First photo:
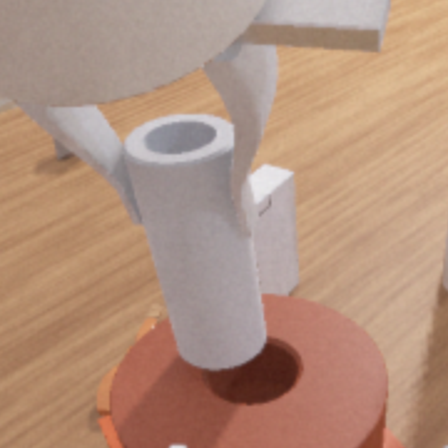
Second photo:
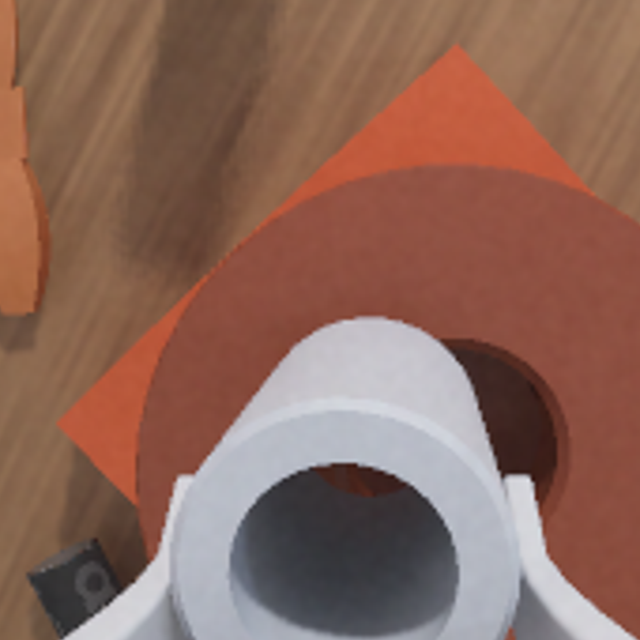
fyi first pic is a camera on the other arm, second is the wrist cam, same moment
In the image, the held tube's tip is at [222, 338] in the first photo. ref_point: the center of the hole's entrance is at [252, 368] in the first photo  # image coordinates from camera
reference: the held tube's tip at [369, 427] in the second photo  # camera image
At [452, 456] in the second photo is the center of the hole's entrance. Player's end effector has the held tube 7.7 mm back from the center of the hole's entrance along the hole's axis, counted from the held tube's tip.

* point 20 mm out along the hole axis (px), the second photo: [460, 483]
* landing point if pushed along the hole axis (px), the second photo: [369, 418]
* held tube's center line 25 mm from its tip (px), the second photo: [363, 459]

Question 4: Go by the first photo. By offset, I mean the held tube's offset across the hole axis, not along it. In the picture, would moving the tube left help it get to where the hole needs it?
No

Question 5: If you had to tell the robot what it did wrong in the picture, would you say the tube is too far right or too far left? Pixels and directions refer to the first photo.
I'd say it's too far left.

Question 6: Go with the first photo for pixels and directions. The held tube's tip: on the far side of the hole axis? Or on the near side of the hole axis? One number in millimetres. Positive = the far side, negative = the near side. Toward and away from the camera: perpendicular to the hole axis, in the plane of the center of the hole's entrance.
11.5
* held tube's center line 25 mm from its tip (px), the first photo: [211, 287]
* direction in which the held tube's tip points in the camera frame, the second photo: [0.03, -0.19, 0.98]
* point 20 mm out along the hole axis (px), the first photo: [247, 329]

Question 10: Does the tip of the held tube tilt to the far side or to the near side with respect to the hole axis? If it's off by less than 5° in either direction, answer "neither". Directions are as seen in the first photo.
neither

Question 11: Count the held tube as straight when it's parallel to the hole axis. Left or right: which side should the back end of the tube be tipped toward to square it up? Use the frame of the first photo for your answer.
Right

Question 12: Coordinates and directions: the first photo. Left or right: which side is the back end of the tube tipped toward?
Left
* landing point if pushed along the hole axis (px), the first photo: [224, 353]

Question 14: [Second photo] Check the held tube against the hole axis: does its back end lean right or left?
left

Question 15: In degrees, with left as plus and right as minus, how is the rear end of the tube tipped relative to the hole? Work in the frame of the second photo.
+2°
